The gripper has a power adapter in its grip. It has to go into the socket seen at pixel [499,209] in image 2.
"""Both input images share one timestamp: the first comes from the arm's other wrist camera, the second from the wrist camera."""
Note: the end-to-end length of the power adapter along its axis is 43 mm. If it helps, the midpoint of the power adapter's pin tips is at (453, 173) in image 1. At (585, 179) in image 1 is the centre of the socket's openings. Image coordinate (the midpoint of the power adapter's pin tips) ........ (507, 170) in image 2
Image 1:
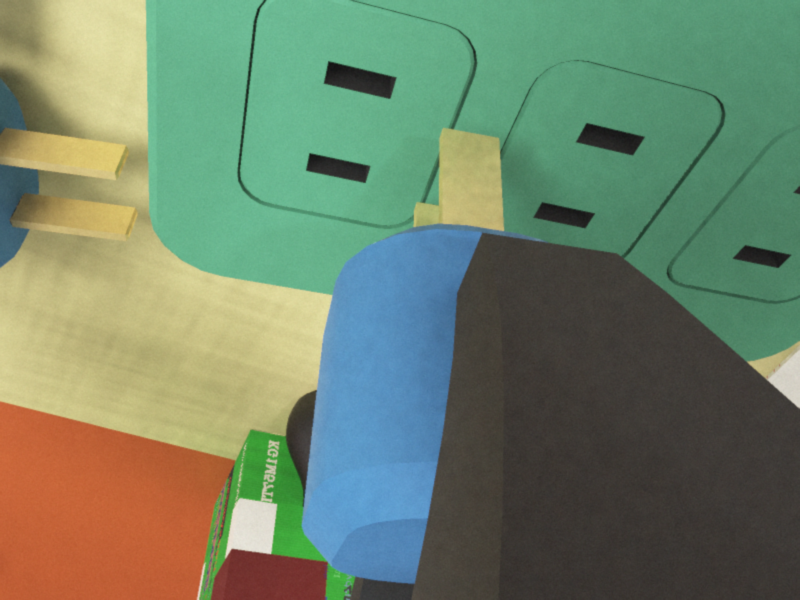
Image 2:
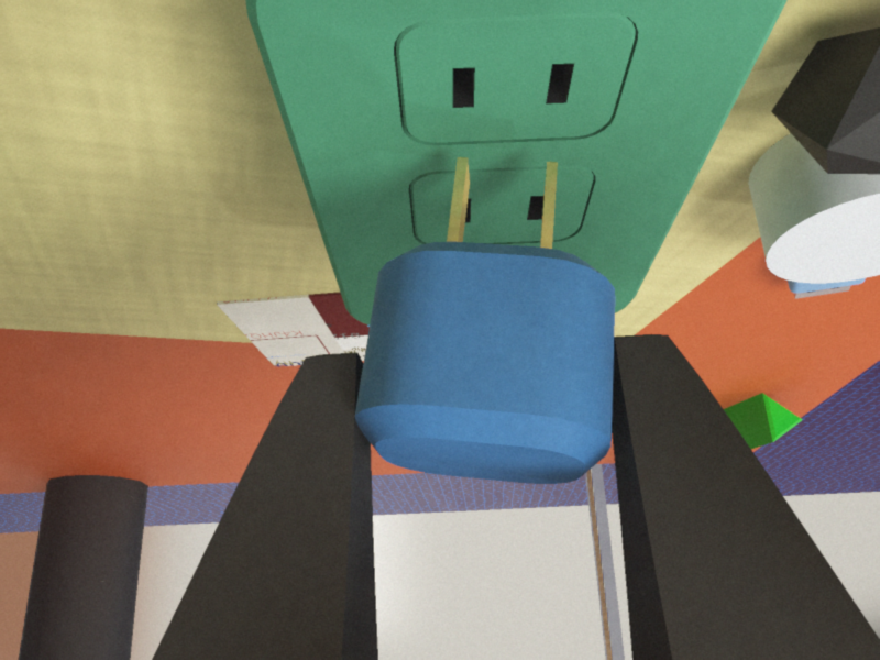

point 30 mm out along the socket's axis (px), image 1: (639, 377)
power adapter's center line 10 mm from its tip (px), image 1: (454, 242)
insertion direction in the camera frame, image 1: [0.00, -0.76, 0.65]
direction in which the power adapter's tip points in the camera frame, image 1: [0.04, -0.85, 0.53]
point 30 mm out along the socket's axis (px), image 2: (512, 376)
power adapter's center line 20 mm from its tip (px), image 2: (495, 294)
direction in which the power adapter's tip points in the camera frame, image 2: [0.11, -0.92, 0.38]
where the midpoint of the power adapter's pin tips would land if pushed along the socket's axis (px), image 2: (505, 145)
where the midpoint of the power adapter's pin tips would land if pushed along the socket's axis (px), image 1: (451, 150)
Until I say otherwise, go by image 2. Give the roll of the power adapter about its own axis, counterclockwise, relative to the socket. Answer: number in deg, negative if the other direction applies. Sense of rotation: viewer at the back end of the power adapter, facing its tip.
3.2
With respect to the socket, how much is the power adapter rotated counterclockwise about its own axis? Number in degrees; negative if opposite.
3.2
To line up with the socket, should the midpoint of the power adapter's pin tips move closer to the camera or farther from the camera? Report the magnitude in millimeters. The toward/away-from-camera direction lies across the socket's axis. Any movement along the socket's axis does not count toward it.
17.7 mm farther
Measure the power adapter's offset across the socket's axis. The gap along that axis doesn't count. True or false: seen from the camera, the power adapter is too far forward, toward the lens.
True
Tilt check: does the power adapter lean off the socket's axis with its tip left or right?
right
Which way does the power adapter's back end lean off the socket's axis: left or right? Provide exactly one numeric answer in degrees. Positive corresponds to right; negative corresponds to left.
-8.6
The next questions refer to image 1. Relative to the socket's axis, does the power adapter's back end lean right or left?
left
